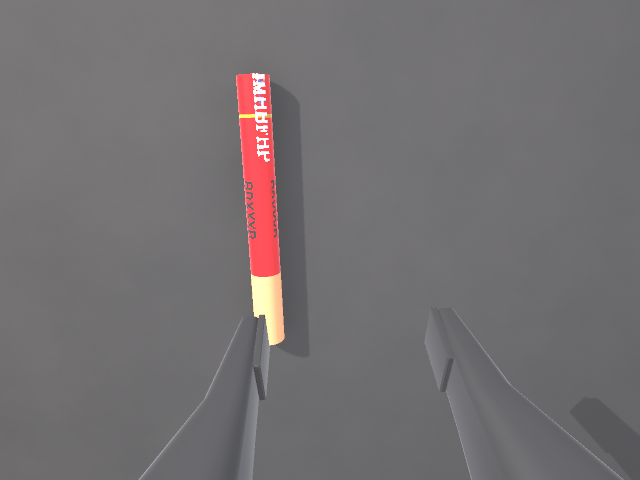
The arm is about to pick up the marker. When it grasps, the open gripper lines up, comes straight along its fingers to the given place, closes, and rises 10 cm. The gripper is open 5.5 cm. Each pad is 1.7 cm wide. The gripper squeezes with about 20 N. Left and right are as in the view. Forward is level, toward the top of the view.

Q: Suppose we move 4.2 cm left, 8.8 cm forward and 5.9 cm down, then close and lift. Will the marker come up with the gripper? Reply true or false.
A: false
